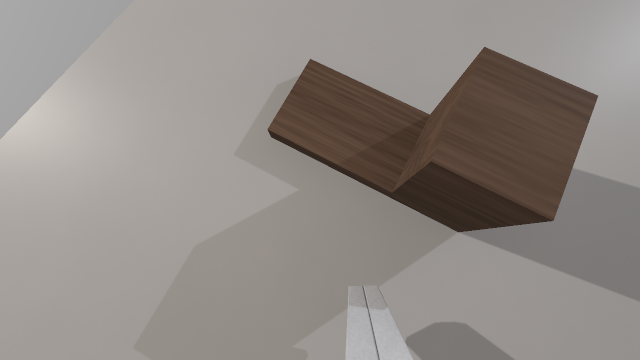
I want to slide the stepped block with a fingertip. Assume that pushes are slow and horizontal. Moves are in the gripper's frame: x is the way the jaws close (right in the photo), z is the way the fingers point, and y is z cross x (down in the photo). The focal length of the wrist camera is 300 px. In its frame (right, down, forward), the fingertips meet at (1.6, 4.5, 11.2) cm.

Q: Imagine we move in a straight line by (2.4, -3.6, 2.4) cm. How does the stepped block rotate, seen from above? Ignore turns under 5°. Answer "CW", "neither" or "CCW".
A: neither

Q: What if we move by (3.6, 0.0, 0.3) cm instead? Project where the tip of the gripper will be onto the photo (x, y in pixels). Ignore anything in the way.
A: (455, 292)

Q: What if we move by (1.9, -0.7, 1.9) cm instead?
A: (399, 253)
